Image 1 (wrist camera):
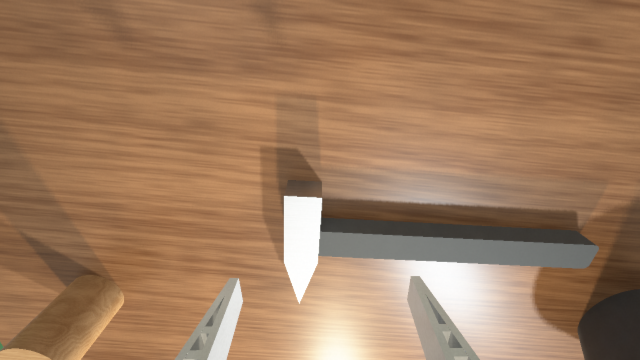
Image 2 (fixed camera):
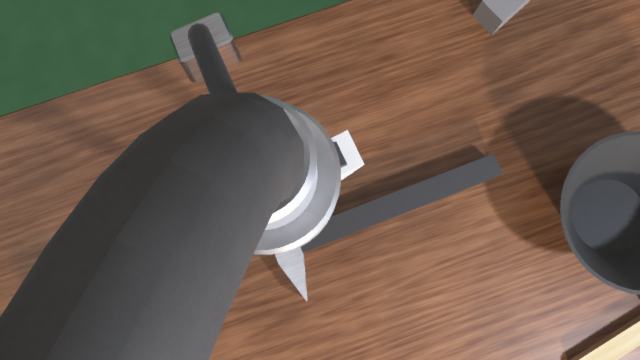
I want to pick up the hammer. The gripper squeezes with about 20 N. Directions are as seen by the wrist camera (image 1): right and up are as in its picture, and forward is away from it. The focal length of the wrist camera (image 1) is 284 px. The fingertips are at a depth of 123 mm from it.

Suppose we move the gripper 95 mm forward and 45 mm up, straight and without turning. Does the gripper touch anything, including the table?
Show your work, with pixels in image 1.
Path of the gripper's tip: (324, 288) to (323, 183)
Height above the table: 92 mm to -13 mm
After 93 mm, a finger hits the table at (377, 181).
Answer: Yes.

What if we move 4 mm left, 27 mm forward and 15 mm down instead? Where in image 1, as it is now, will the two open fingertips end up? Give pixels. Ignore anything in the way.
(246, 298) and (384, 296)

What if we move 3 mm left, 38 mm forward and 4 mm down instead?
(253, 270) and (381, 269)

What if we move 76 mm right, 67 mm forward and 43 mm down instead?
(381, 315) and (490, 314)

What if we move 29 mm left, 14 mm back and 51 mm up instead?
(155, 172) and (343, 169)

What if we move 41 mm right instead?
(335, 289) and (503, 288)

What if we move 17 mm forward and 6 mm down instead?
(250, 288) and (397, 286)

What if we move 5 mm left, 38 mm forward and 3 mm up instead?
(250, 258) and (378, 257)

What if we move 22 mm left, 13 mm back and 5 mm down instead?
(175, 315) and (362, 313)
